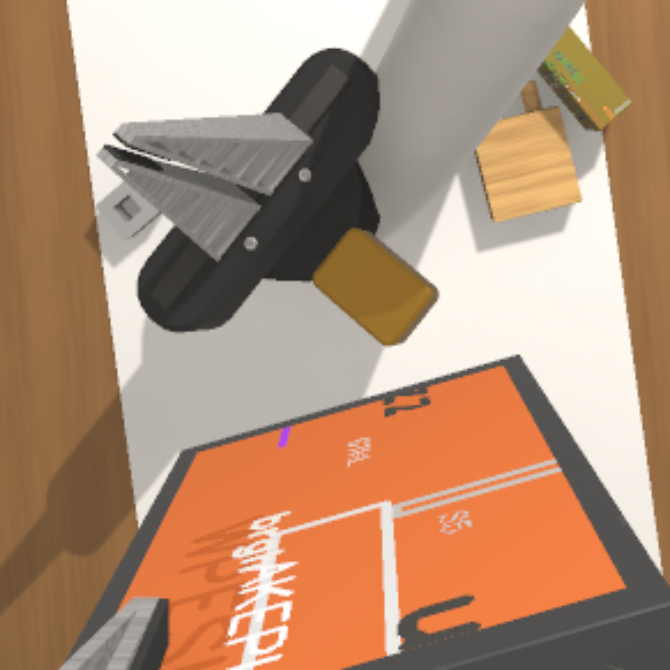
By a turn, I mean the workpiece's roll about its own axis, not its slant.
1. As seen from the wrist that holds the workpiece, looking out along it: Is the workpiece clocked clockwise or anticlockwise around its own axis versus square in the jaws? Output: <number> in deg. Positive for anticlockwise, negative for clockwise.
15.9
